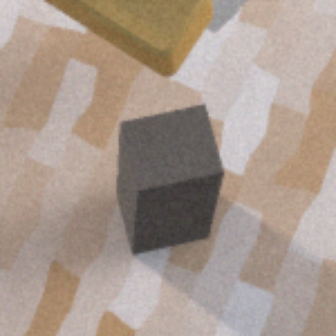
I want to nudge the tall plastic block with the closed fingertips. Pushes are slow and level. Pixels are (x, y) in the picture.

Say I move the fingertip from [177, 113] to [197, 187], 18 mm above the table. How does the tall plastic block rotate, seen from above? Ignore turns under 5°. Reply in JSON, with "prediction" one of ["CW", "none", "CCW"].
{"prediction": "CW"}
